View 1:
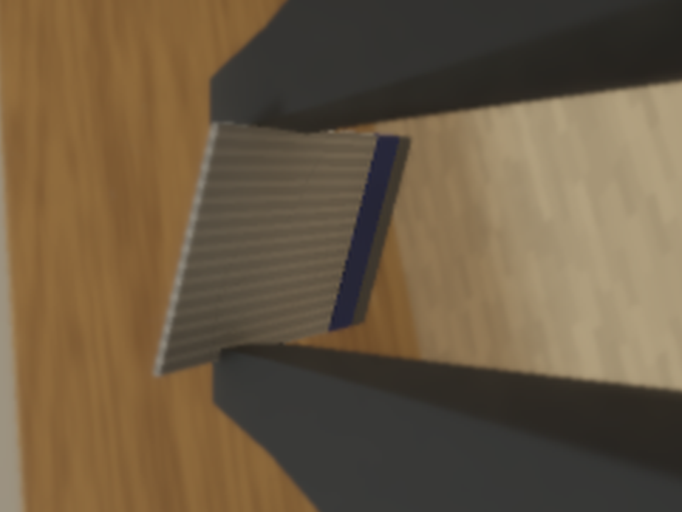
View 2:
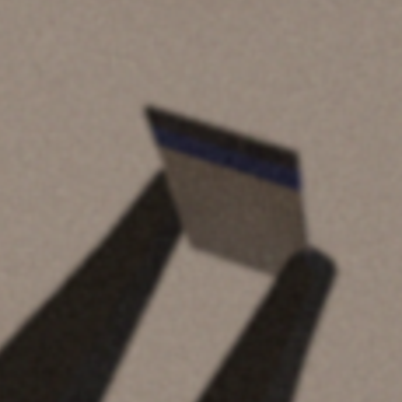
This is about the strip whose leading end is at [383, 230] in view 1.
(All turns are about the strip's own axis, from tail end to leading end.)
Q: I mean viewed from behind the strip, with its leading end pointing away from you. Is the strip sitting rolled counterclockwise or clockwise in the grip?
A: Clockwise
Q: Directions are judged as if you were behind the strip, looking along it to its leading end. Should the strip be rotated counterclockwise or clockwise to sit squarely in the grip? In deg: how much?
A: 16 degrees counterclockwise
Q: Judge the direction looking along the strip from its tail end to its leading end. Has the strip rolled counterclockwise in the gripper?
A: No
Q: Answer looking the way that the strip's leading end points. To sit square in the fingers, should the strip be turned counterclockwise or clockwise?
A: Counterclockwise
